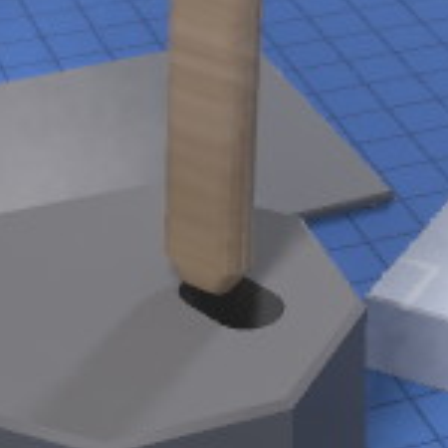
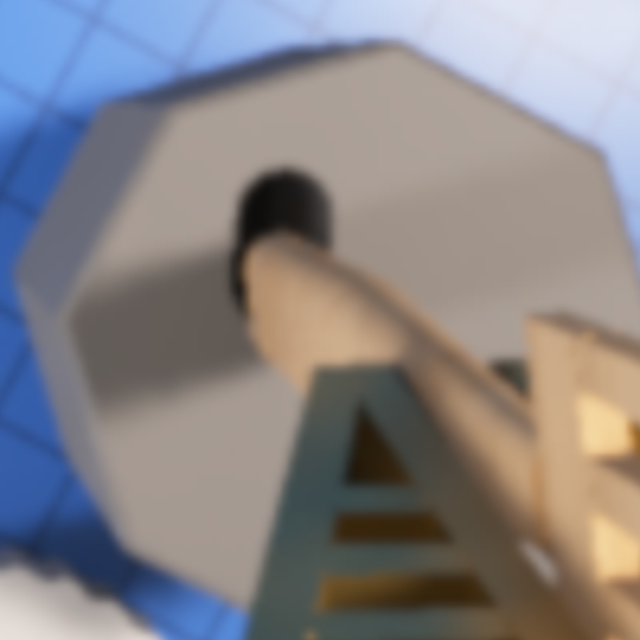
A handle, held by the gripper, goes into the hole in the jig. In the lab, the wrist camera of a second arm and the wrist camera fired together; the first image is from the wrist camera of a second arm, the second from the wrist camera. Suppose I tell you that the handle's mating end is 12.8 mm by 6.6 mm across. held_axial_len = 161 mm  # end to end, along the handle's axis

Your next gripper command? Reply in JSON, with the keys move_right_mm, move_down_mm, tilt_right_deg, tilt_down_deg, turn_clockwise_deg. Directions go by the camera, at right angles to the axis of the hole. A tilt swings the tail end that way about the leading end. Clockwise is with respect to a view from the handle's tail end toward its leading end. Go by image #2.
{"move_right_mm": 0.4, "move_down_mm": -4.7, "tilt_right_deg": 4, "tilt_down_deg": 0, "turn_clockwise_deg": 12}
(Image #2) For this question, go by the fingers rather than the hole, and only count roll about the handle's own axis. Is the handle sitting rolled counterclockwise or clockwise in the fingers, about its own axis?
counterclockwise
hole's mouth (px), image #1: (231, 298)
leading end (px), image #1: (206, 281)
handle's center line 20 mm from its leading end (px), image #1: (211, 148)
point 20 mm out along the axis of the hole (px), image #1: (227, 168)
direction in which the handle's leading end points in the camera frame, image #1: [-0.07, 0.91, 0.41]
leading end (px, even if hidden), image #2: (279, 296)
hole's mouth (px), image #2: (281, 248)
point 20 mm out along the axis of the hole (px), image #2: (322, 263)
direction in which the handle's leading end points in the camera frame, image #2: [0.03, 0.02, 1.00]
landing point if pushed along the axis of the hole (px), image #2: (278, 295)
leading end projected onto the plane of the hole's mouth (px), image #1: (207, 284)
